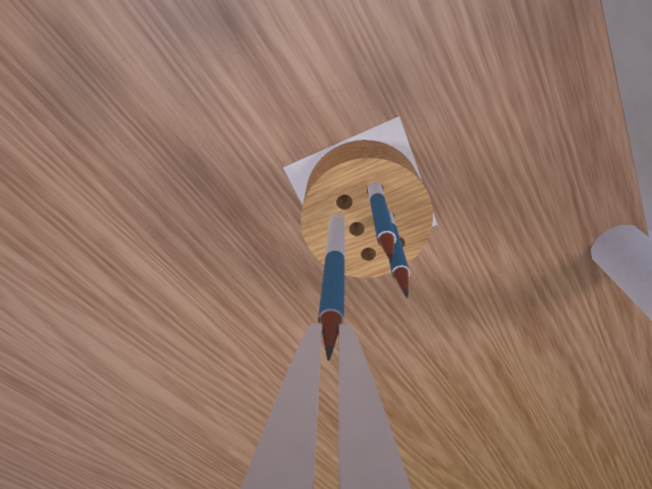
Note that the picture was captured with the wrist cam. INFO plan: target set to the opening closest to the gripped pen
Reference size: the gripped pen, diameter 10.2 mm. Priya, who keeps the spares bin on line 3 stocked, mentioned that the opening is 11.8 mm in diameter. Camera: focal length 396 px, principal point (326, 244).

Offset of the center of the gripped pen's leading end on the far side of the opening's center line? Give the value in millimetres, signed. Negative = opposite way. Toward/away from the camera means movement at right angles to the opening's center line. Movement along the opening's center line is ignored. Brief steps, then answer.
Leading end at (337, 219), opening at (344, 202)
Gap along the axis ≈ 25.6 mm
Pushed straight in, it lands at (337, 203)
Its miss has a component of 1.7 px further from the camera
Scale that way ≈ 1.29 px/mm
Offset = 1.7 / 1.29 = 1.3 mm
So: 1.3

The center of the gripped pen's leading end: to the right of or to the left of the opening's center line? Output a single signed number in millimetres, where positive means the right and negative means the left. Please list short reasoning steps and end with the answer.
Leading end at (337, 219), opening at (344, 202)
Gap along the axis ≈ 25.6 mm
Pushed straight in, it lands at (337, 203)
Its miss has a component of 7.0 px to the left
Scale that way ≈ 1.39 px/mm
Offset = 7.0 / 1.39 = 5.0 mm
So: -5.0

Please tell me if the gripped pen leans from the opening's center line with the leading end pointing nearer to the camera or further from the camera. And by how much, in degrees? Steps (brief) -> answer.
Leading end at (337, 219)
50 mm back along its center line: (335, 248)
If it were straight, that would be at (337, 257)
The difference has a component of 8.2 px nearer to the camera
At about 1.58 px/mm, that's 8.2 / 1.58 = 5.2 mm
Its tail end leans asin(5.2 / 50) = 6° that way, so its leading end points further from the camera
So: 6° further
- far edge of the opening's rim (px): (344, 209)
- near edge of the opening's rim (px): (344, 194)
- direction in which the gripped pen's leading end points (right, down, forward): [0.05, -0.39, 0.92]
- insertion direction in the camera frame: [0.03, -0.48, 0.88]
